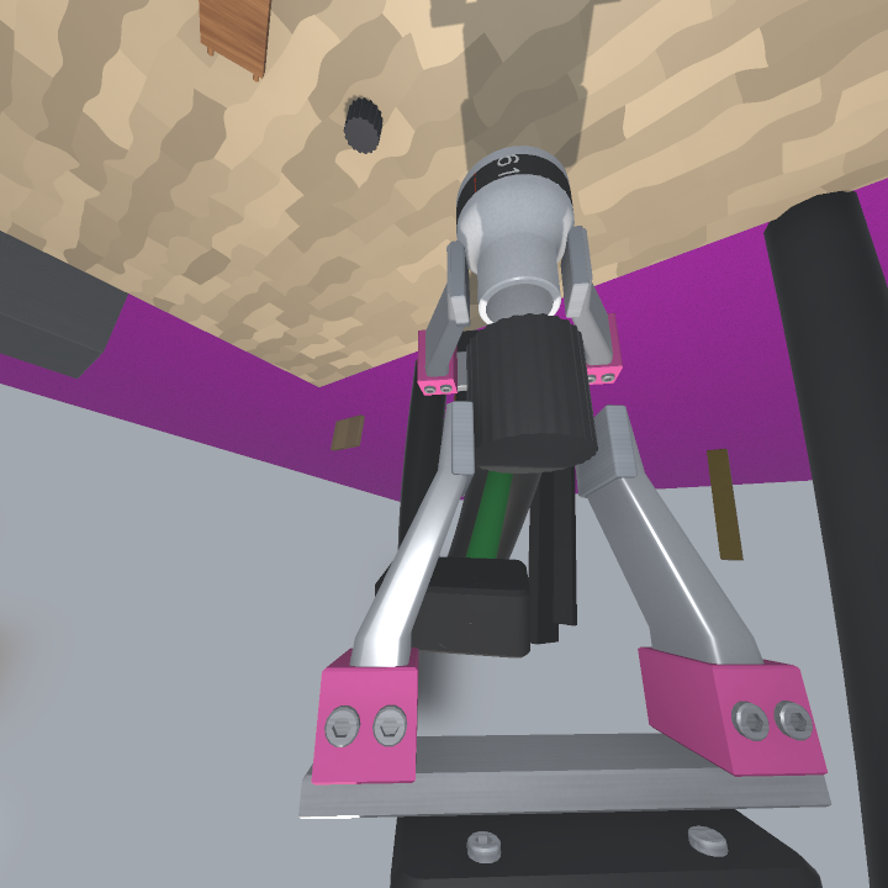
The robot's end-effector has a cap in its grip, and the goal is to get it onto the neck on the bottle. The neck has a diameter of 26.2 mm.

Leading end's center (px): (523, 350)
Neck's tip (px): (519, 307)
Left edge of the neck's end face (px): (480, 313)
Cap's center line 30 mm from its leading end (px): (530, 451)
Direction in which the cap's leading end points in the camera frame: [0.00, -0.94, 0.35]
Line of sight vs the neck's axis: 51.5°
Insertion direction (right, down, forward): [0.01, -0.94, 0.34]
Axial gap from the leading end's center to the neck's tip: 0.0223 m
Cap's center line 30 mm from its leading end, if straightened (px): (530, 451)
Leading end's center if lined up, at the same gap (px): (523, 367)
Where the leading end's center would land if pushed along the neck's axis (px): (518, 286)
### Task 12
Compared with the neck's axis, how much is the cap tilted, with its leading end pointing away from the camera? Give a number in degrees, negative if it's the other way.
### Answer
0.0
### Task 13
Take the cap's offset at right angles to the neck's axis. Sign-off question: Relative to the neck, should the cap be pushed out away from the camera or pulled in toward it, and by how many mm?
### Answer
Out away from the camera, 9.6 mm
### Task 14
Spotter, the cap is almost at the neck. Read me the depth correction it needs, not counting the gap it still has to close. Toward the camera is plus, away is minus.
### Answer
-9.6 mm
